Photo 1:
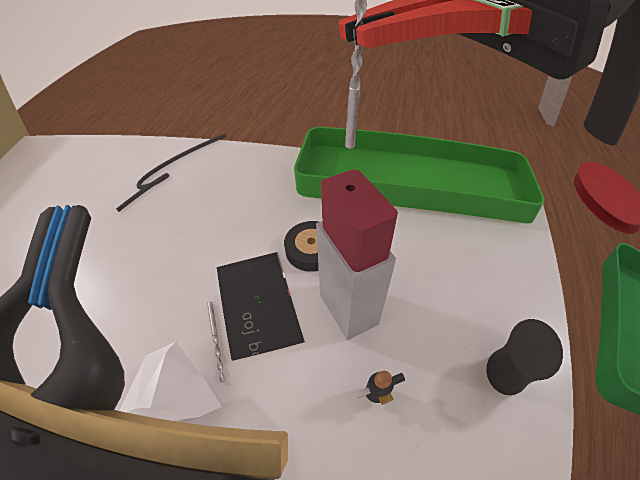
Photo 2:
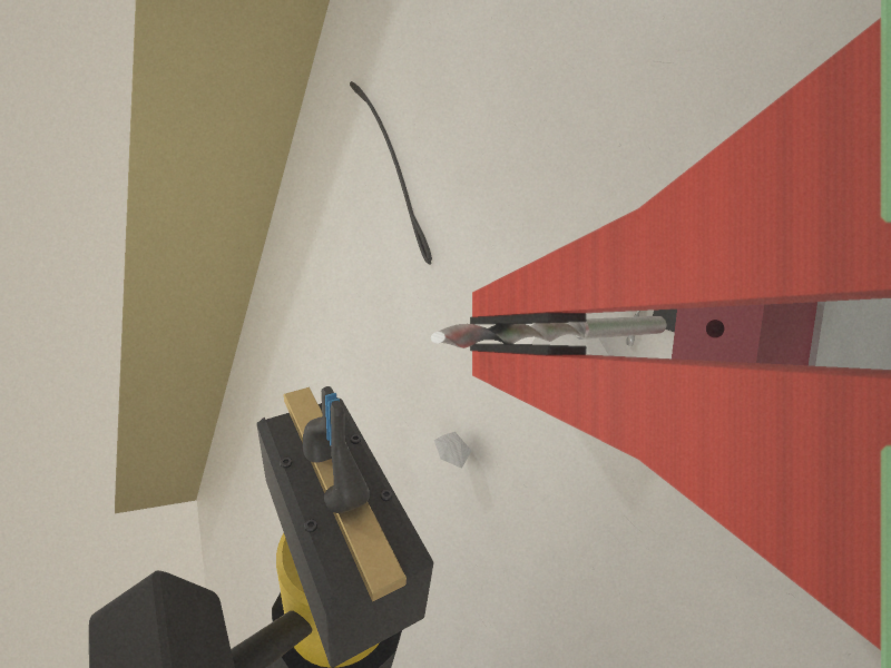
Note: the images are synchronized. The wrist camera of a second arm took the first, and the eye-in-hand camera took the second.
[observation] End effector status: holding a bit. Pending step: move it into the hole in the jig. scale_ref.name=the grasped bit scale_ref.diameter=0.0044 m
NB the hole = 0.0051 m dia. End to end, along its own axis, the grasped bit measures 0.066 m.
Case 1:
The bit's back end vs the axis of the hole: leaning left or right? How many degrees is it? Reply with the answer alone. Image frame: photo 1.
Right, 3°
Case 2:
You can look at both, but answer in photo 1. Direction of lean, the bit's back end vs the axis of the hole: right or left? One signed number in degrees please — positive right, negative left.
3
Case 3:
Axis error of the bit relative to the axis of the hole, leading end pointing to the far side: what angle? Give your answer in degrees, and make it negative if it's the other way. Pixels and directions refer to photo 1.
2
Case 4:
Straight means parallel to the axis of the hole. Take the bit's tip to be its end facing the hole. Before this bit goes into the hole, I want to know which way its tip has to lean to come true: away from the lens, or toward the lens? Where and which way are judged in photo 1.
Toward the lens
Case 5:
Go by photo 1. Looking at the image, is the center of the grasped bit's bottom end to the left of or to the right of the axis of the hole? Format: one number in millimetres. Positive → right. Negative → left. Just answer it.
-1.1
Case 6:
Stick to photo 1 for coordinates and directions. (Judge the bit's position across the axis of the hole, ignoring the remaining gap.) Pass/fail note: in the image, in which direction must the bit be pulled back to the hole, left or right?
Right
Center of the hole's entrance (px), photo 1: (350, 187)
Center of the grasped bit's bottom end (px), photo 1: (349, 146)
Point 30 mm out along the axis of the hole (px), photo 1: (352, 137)
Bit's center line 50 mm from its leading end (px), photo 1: (358, 40)
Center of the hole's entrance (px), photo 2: (715, 328)
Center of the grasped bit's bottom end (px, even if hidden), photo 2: (659, 324)
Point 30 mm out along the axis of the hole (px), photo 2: (649, 327)
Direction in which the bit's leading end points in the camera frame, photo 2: [0.82, -0.04, 0.58]
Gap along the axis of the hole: 24.9 mm
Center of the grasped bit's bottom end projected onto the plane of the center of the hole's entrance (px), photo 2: (712, 326)
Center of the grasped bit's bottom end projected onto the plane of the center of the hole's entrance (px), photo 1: (348, 187)
